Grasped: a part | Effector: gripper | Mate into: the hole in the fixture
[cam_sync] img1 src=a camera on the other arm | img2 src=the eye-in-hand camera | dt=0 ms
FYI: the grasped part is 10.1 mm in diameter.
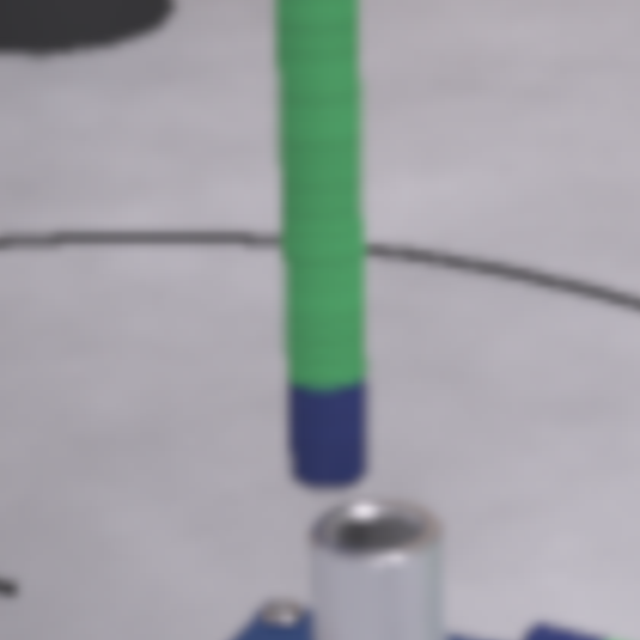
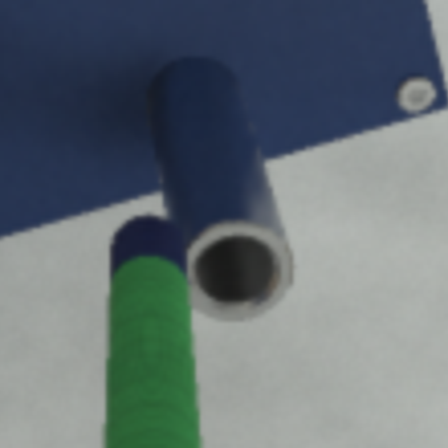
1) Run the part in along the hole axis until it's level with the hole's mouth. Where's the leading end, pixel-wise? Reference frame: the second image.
(147, 243)
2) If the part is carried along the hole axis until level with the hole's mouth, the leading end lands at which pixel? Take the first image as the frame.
(329, 485)
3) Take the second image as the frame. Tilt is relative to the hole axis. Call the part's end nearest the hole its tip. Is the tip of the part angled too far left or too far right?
Too far right
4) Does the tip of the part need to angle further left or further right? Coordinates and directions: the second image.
Further left
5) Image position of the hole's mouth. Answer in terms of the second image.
(235, 273)
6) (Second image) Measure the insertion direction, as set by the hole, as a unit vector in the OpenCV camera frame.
[-0.05, -0.39, 0.92]
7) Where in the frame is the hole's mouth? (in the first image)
(375, 528)
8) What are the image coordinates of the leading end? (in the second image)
(148, 246)
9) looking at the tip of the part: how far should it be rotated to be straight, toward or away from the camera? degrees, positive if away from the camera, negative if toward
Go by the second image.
-7.6°
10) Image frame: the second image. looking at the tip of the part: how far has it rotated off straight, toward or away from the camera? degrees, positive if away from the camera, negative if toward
+7.6°
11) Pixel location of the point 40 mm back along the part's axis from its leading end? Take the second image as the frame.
(151, 404)
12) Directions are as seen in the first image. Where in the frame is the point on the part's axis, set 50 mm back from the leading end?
(318, 79)
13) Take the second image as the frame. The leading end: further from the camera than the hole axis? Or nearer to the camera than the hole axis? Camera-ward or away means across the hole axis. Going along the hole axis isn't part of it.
Nearer
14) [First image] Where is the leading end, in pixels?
(329, 480)
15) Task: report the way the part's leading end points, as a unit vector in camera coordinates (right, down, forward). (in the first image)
[0.02, 0.95, 0.32]
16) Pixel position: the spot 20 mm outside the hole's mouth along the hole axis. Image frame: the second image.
(257, 363)
